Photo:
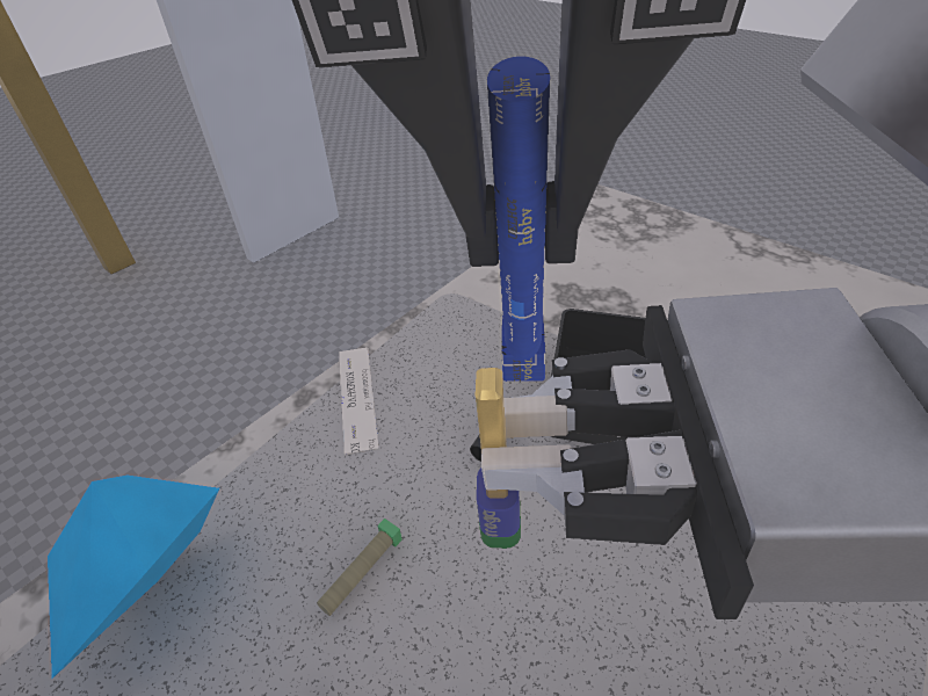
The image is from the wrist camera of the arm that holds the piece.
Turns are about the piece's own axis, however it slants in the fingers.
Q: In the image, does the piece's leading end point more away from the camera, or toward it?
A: Away
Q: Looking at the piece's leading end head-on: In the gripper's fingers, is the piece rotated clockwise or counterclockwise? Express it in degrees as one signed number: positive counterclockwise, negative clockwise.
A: 0
